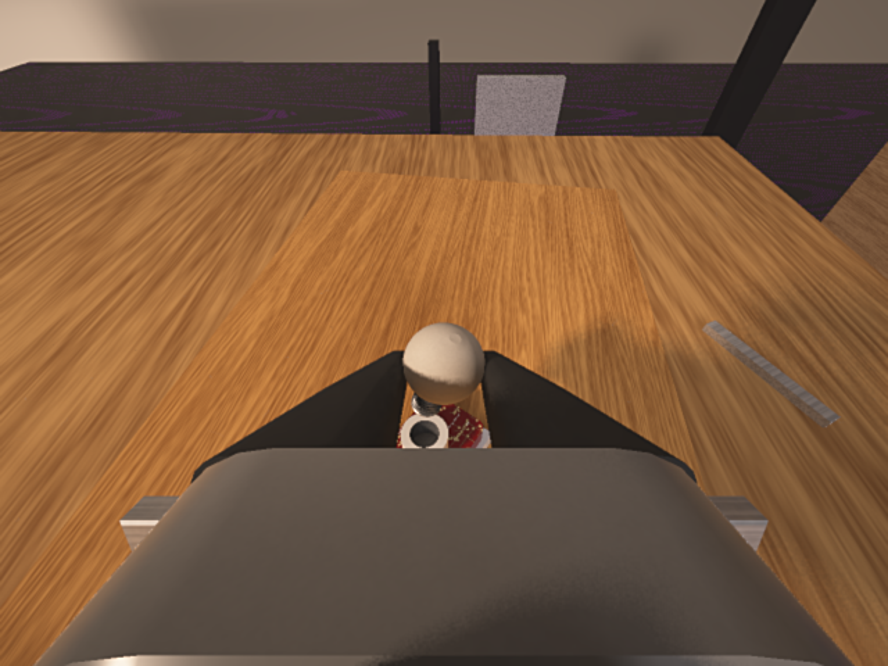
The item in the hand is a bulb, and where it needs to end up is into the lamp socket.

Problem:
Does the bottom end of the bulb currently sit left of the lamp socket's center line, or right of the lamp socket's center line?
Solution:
Right

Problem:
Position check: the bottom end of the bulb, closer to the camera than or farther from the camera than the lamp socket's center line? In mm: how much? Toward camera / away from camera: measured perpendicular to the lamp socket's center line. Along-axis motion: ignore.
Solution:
1 mm closer

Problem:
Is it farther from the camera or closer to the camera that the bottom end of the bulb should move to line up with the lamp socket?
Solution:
Farther

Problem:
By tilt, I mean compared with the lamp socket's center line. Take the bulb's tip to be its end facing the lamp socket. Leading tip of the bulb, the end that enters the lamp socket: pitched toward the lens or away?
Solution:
Away

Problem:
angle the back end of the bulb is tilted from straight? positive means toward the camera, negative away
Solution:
+3°

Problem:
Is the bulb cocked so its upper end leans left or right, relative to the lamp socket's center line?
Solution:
Right

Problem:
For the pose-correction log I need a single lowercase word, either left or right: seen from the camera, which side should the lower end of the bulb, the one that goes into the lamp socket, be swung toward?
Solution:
right

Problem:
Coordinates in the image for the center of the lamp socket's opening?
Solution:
(424, 433)

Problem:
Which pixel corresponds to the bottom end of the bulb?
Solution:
(425, 404)

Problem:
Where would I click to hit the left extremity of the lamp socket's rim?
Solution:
(409, 435)

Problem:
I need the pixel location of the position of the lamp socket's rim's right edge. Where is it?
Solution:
(439, 432)

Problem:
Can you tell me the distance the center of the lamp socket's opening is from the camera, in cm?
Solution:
17.1 cm

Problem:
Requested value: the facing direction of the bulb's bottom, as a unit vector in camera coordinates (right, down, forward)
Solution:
[-0.25, 0.63, 0.73]

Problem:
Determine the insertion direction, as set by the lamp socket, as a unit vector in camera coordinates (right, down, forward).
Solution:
[0.01, 0.67, 0.74]

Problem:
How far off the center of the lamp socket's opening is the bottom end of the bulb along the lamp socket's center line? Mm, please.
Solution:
26 mm

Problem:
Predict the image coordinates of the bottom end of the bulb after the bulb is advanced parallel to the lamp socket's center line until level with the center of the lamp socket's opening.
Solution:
(428, 436)

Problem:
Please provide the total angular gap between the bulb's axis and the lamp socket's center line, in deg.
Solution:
15
